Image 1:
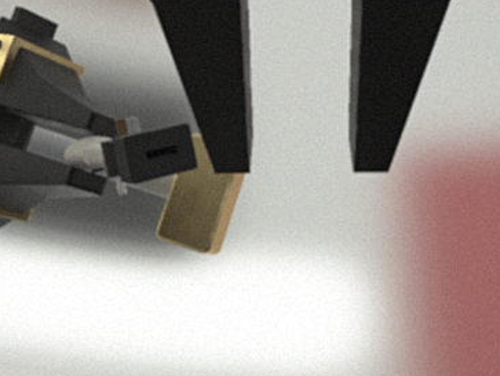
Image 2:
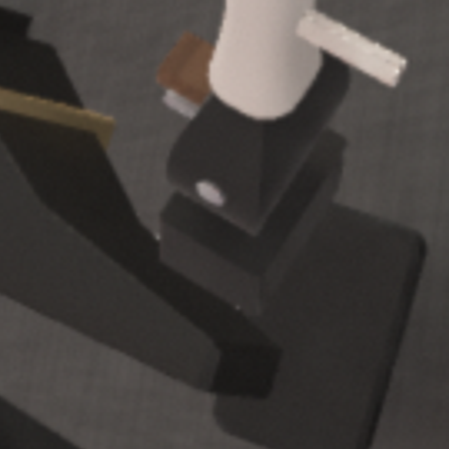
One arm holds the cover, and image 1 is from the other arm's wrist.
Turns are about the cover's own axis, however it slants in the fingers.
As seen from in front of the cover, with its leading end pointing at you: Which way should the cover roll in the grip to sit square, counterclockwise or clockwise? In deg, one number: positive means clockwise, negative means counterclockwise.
31
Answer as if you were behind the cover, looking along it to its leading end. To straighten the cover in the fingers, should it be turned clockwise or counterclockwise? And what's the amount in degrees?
31 degrees counterclockwise
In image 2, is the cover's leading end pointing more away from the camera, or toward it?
away
